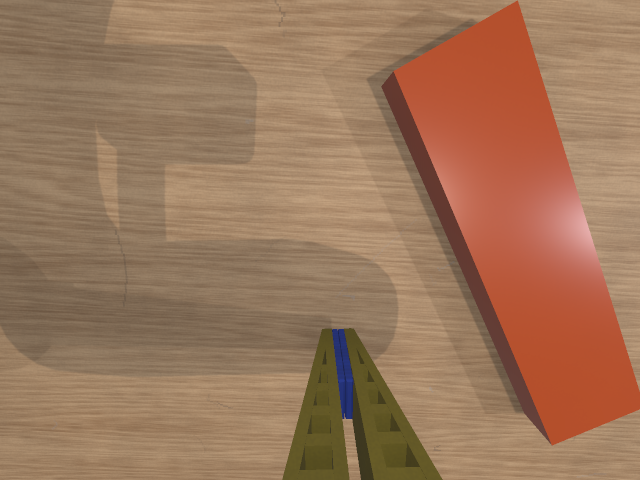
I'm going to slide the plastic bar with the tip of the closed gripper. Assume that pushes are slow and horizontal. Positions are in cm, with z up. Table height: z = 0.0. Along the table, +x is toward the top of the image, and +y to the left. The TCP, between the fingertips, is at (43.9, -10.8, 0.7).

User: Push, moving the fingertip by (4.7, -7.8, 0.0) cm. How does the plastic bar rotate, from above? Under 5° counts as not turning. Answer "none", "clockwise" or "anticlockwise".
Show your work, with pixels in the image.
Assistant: The push goes from (337, 344) to (544, 232).
In the image, it goes mostly right.
The center of mass is at (521, 257).
The push's line passes above the center of mass.
Pushing right, above the center of mass, turns it clockwise.
Answer: clockwise
